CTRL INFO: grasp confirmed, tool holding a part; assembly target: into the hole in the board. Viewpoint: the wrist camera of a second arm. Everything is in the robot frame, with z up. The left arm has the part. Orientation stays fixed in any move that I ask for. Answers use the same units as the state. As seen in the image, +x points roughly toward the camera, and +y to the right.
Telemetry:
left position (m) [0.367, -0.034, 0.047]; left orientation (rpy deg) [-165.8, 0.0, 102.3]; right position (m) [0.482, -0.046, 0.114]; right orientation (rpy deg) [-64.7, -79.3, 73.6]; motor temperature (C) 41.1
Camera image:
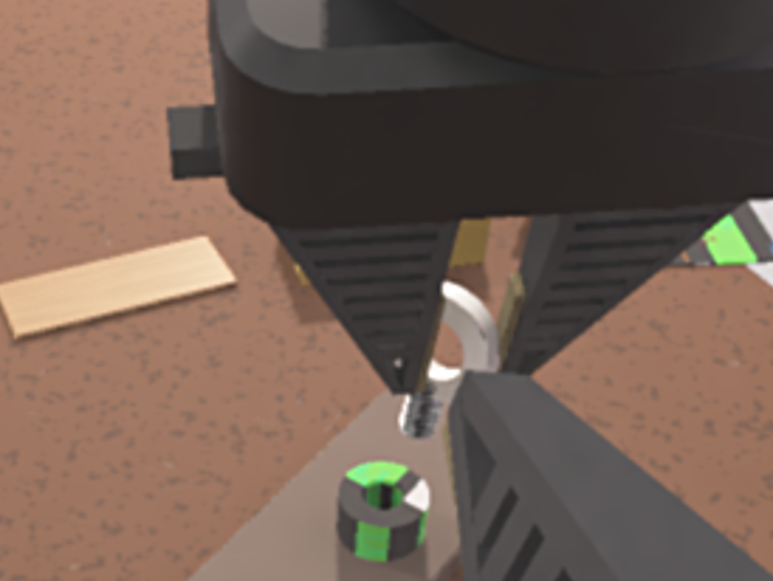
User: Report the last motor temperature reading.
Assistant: 41.1 C

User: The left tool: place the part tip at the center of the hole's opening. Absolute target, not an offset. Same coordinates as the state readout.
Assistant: [0.374, -0.040, 0.033]
